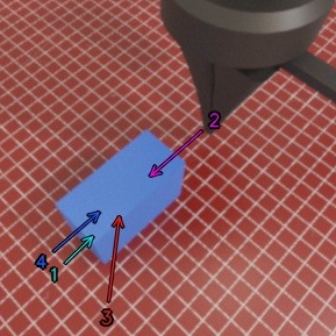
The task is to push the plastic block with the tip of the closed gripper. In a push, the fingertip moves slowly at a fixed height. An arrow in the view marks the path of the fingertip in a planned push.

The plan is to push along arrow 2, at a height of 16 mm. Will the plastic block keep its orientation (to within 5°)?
Yes
